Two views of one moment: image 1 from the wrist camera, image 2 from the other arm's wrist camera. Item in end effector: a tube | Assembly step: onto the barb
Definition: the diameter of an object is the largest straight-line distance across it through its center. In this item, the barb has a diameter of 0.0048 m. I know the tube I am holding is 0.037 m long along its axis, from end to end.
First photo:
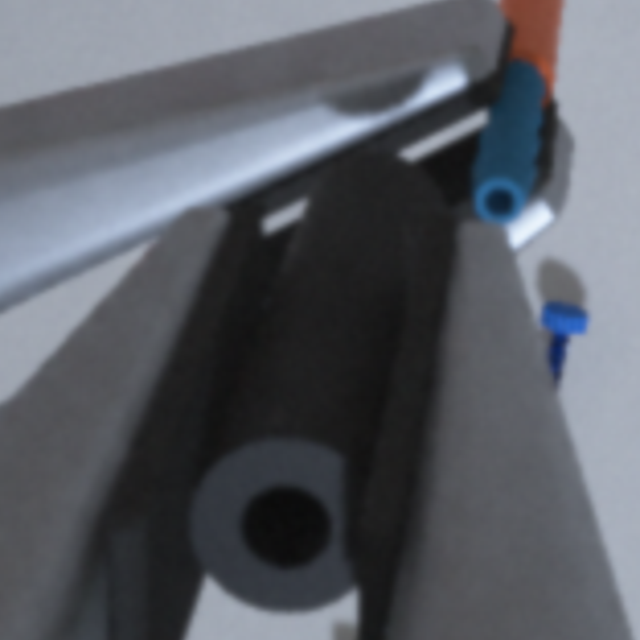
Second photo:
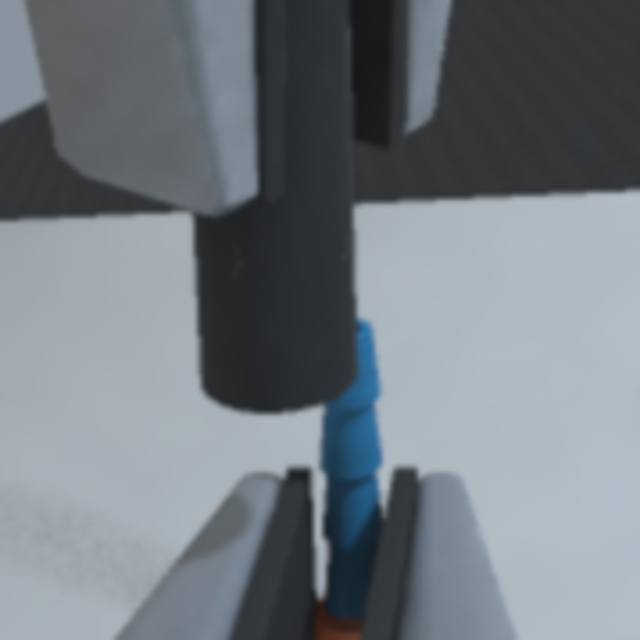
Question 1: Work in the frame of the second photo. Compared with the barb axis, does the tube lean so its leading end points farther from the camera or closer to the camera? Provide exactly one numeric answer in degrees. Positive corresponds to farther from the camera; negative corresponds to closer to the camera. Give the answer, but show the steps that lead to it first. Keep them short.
If it were straight, the tube would be seen about 65° from end-on
It's seen about 65° from end-on
Its back end leans 65 - 65 = 0°
Answer: 0

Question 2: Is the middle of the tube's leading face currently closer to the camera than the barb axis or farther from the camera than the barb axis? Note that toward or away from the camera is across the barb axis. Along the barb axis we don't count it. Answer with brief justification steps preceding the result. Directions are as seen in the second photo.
The second photo: leading end at (279, 379), barb at (347, 328)
The first photo: leading end at (376, 216), barb at (499, 202)
Let g be the gap along the axis, d the offset away from the second photo's camera, and s the offset to the right in the second photo
s ≈ -4.8 mm
In the second photo it looks -3.1 mm out along the axis: 0.91 g + 0.41 d + 0.01 s = -3.1
In the first photo it looks 2.3 mm out along the axis: 0.44 g - 0.65 d + 0.62 s = 2.3
Solving: g = 0.2 mm, d = -8.0 mm
Answer: Closer
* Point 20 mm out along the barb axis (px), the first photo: (477, 343)
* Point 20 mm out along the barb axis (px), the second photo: (338, 63)
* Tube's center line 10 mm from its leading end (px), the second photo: (274, 240)
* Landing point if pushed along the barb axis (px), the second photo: (280, 381)
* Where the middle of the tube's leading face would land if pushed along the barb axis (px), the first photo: (377, 215)
